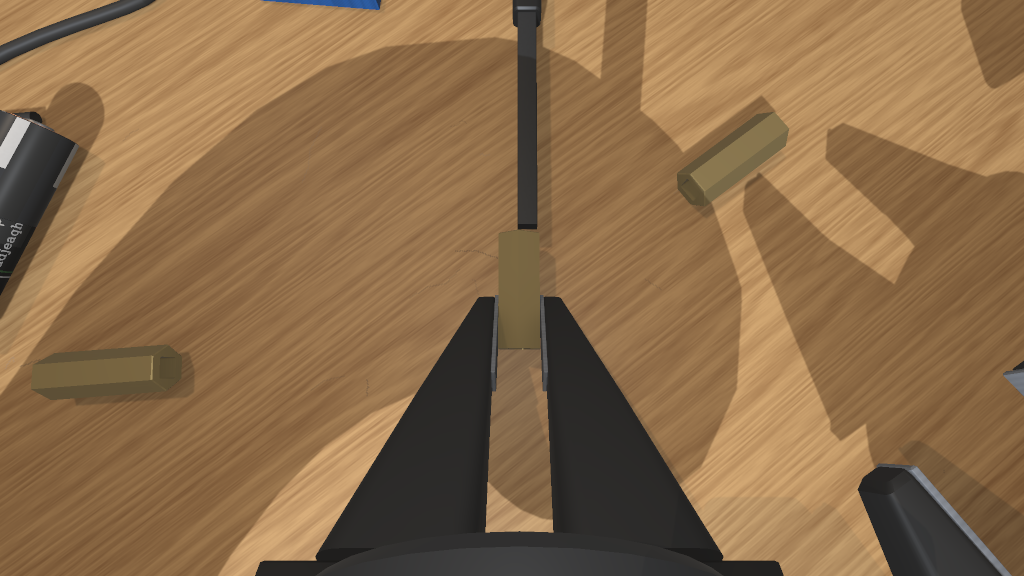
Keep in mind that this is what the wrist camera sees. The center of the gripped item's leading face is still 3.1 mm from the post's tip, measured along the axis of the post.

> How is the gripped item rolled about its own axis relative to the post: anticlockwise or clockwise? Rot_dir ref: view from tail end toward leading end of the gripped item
clockwise
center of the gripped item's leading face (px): [519, 235]
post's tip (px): [527, 226]
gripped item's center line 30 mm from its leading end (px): [519, 329]
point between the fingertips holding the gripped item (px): [519, 304]
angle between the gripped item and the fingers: 40°
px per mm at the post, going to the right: 3.1
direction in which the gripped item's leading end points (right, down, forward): [0.00, -0.99, 0.15]
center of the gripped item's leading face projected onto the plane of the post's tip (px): [519, 226]
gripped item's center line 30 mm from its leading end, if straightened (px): [519, 329]
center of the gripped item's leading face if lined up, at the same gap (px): [527, 236]
